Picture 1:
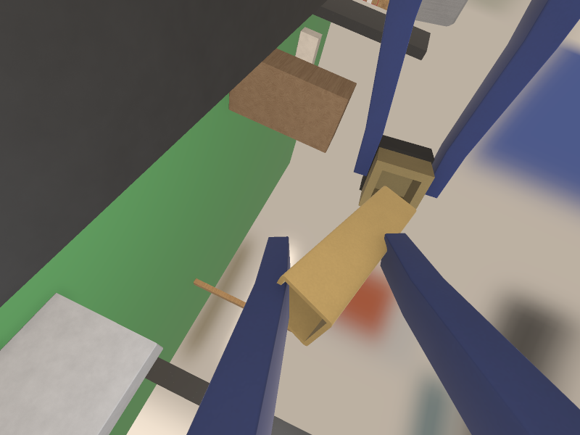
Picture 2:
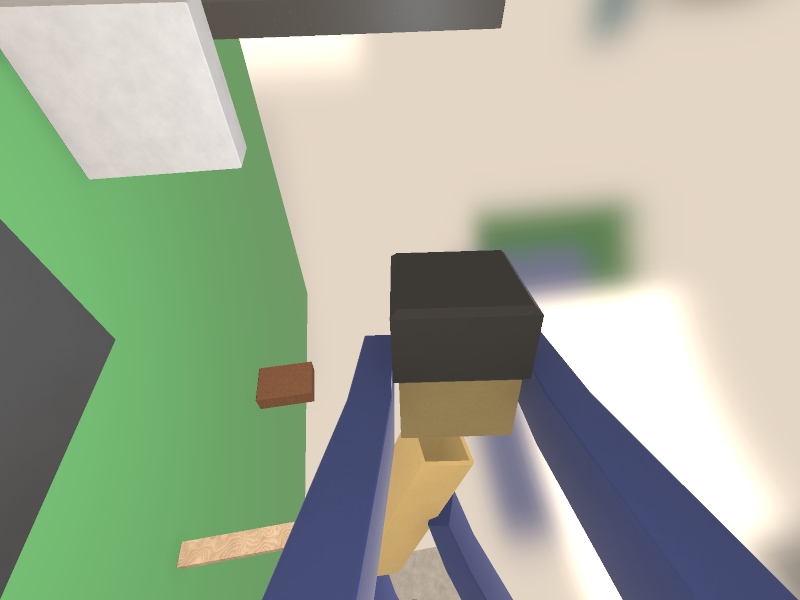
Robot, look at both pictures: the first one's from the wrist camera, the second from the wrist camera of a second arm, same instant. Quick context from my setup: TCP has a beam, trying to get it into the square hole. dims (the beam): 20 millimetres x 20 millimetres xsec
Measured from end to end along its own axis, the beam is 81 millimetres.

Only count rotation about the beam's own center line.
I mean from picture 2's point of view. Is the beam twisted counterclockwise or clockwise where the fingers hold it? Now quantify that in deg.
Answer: Counterclockwise, 29 degrees
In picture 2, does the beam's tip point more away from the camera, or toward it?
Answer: Toward
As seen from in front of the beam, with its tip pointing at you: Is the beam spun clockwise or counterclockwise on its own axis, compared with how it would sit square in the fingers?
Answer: Counterclockwise
